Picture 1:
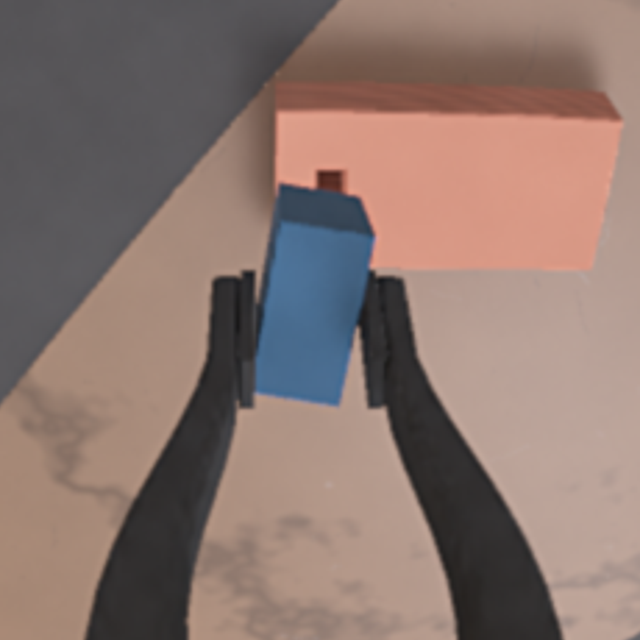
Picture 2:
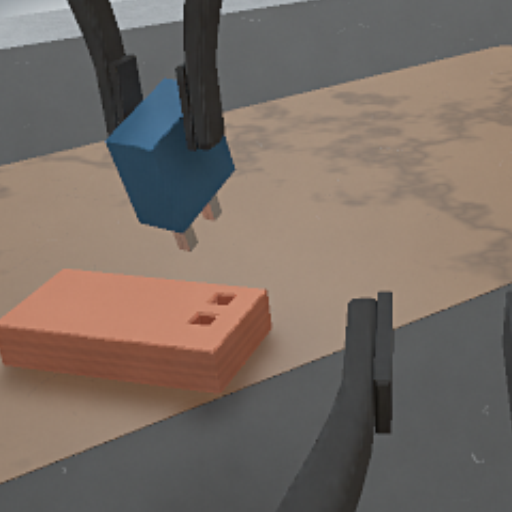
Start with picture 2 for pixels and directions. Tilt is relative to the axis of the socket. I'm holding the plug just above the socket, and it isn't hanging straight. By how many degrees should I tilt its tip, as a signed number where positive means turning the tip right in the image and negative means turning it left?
-9°

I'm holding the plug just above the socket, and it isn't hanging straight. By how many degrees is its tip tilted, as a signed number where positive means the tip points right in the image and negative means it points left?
9°

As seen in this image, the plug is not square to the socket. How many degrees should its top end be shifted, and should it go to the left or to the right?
9 degrees, to the right

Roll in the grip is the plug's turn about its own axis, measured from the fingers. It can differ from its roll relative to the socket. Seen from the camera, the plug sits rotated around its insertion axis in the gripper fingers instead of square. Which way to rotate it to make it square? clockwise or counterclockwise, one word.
counterclockwise

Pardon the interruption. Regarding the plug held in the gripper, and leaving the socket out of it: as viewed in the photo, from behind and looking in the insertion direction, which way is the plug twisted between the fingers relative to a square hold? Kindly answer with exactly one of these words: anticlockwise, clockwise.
clockwise

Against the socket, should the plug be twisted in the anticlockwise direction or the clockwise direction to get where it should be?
anticlockwise

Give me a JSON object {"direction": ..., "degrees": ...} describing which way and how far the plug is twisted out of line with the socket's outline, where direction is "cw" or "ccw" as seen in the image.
{"direction": "cw", "degrees": 10}

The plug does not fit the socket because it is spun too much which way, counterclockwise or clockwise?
clockwise

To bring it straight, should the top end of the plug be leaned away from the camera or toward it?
Lean it 16 degrees away from the camera.

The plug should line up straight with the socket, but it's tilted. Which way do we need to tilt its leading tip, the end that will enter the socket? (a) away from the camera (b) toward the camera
b

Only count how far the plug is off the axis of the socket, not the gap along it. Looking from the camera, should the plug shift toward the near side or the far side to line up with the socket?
Far side

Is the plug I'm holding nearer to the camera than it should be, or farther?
It's nearer than it should be.

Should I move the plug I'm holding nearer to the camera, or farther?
I should move it farther.
